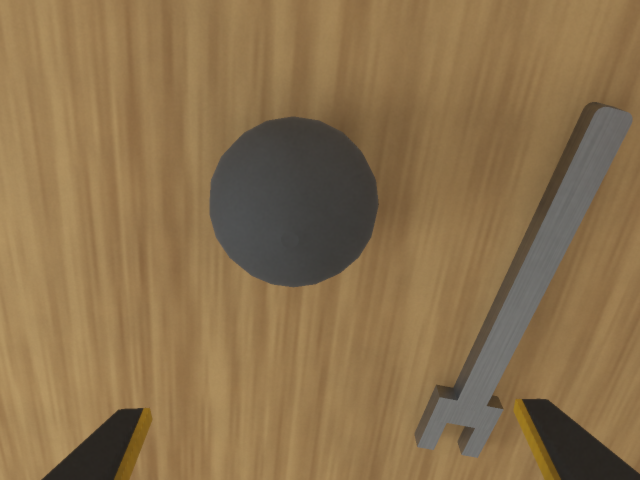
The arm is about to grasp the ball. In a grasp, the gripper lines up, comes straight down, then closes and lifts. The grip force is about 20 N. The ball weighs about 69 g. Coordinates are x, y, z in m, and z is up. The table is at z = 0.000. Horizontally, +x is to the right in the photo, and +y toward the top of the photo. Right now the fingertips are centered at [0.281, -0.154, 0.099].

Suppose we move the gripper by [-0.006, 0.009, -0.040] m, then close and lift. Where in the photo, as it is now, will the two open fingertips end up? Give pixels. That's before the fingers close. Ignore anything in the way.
[164, 303] and [457, 295]

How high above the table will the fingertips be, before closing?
0.059 m

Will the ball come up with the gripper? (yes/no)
no

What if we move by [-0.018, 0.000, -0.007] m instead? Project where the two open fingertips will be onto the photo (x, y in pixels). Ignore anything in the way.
[93, 395] and [439, 386]

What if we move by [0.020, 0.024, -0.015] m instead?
[229, 306] and [584, 296]

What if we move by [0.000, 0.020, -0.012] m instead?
[153, 325] and [511, 315]

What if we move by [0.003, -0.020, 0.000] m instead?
[170, 464] and [510, 457]
